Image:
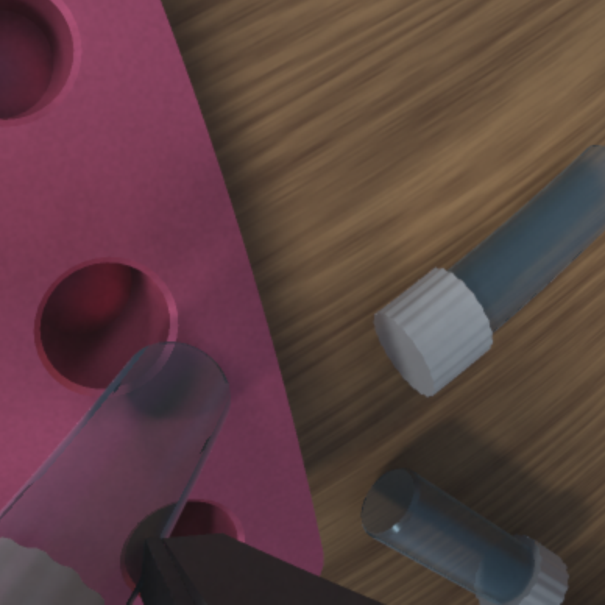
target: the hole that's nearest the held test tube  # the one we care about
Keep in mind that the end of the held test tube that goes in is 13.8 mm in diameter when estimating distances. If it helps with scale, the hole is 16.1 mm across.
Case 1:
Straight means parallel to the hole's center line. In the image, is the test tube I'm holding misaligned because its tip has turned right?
Yes
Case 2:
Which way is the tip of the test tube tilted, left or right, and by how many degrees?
Right, 29.3 degrees
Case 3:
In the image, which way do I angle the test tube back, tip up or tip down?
Tip down
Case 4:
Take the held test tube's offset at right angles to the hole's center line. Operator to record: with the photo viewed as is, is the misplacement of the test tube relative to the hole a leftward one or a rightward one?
Rightward
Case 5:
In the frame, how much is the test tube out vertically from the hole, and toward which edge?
7.1 mm, toward the bottom edge
